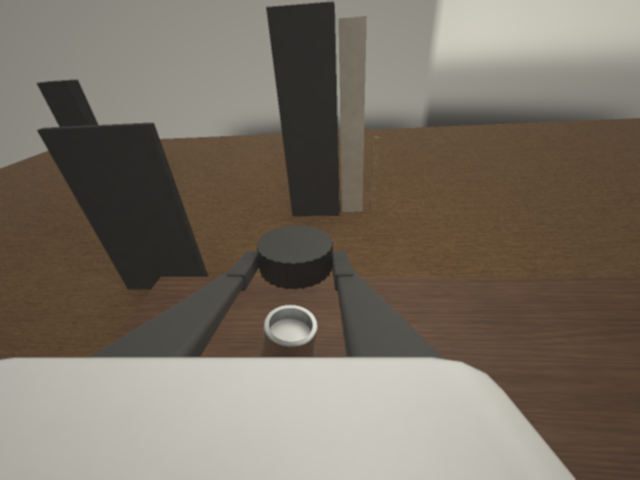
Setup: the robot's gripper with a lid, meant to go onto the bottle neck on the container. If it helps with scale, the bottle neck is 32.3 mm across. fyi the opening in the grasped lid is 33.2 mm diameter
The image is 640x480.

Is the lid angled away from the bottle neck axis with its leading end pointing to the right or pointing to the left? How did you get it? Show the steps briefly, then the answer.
Leading end at (296, 266)
10 mm back along its center line: (295, 250)
If it were straight, that would be at (297, 250)
The difference has a component of 2.2 px to the left
At about 1.97 px/mm, that's 2.2 / 1.97 = 1.1 mm
Its back end leans asin(1.1 / 10) = 6° that way, so its leading end points to the right
Answer: Right

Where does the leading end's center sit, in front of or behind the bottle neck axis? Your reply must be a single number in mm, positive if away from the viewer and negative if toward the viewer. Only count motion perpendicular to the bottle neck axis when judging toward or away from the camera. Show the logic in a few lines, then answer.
Leading end at (296, 266), bottle neck at (291, 323)
Gap along the axis ≈ 42.2 mm
Pushed straight on, it lands at (291, 323)
Its miss has a component of 0.1 px away from the viewer
Scale that way ≈ 1.27 px/mm
Offset = 0.1 / 1.27 = 0.1 mm
Answer: 0.1

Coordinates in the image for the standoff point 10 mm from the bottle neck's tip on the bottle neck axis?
(292, 311)

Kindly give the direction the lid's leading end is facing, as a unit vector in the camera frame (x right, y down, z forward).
[0.00, 0.87, 0.49]
